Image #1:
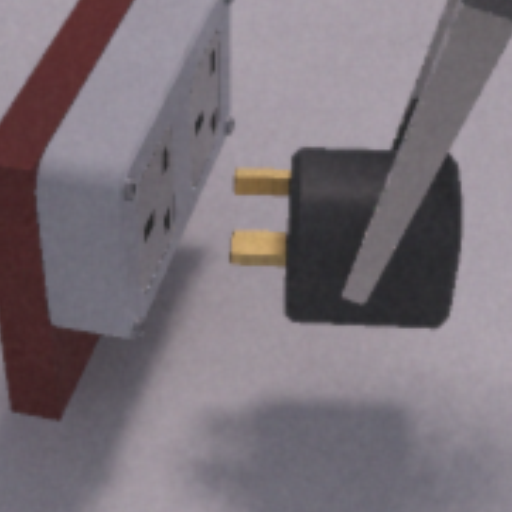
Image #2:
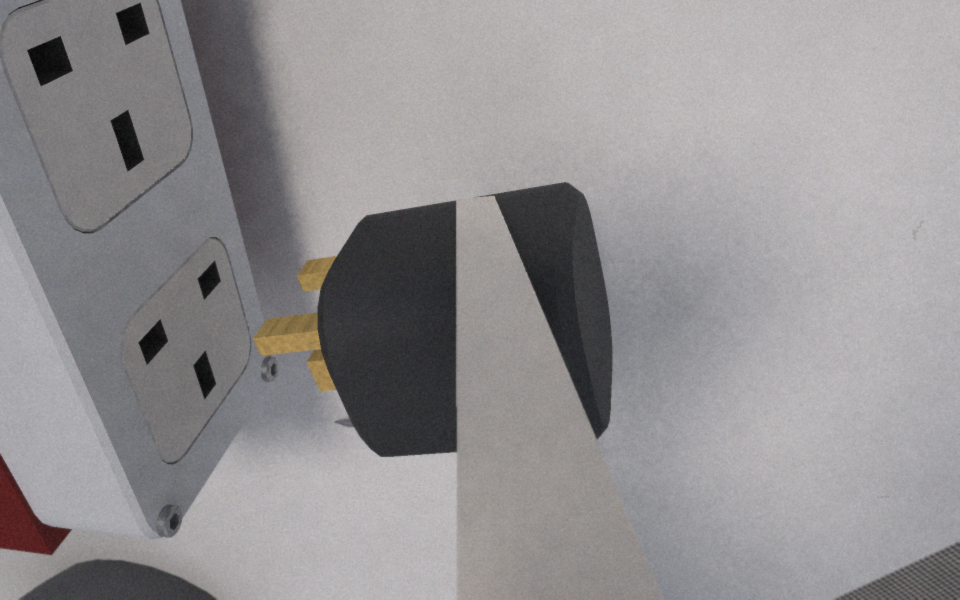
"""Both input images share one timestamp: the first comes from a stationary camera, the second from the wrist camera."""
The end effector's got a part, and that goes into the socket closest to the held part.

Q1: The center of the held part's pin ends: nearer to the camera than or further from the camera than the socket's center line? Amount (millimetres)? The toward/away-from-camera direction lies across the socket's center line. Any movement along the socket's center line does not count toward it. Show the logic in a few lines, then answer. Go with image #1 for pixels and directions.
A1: Image #1: leading end at x=231, y=233, socket at x=156, y=210
Image #2: leading end at x=301, y=342, socket at x=195, y=346
Let g be the gap along the axis, d the offset away from image #1's camera, and s the offset downward in image #1
s ≈ 3.0 mm
In image #1 it looks 21.7 mm out along the axis: 0.97 g + 0.25 d = 21.7
In image #2 it looks -2.5 mm across the axis (down is positive): -1.0 d - 0.01 s = -2.5
Solving: g = 21.7 mm, d = 2.5 mm
Answer: 2.5 mm further
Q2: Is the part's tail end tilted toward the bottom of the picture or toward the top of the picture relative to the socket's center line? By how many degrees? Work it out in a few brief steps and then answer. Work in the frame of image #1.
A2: Leading end at x=231, y=233
50 mm back along its center line: x=411, y=239
If it were straight, that would be at x=409, y=260
The difference has a component of 20.6 px toward the top of the picture
At about 3.66 px/mm, that's 20.6 / 3.66 = 5.6 mm
Its tail end leans asin(5.6 / 50) = 6° that way, so its leading end points toward the bottom of the picture
Answer: 6 degrees up
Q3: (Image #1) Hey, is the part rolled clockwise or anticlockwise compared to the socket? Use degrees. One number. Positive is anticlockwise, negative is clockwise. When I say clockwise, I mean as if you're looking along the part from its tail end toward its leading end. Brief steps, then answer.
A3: Across its leading end, its midline runs from x=230, y=271 to x=232, y=192
Matched to the socket, that would run from x=230, y=271 to x=232, y=192
So it's rolled about 0°
Answer: 0
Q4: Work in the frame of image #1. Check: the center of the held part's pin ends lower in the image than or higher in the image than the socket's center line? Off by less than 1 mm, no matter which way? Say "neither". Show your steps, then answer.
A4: Leading end at x=231, y=233, socket at x=156, y=210
Gap along the axis ≈ 21.8 mm
Pushed straight in, it lands at x=157, y=221
Its miss has a component of 10.8 px toward the bottom of the picture
Scale that way ≈ 3.55 px/mm
Offset = 10.8 / 3.55 = 3.0 mm
Answer: Lower
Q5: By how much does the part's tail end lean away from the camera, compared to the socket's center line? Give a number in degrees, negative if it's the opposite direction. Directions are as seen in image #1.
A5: 10
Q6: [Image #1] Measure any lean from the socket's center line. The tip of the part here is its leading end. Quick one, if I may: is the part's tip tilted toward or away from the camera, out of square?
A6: Toward
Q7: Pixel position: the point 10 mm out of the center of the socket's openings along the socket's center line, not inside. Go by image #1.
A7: x=190, y=215
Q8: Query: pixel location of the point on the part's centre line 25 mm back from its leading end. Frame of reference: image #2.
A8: x=414, y=329
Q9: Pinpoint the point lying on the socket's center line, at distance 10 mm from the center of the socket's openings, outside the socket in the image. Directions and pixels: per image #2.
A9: x=240, y=350
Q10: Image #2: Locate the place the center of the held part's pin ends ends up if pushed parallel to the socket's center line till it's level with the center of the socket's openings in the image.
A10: x=204, y=335
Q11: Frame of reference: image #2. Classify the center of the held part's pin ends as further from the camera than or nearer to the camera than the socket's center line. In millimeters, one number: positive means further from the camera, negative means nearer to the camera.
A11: 3.0
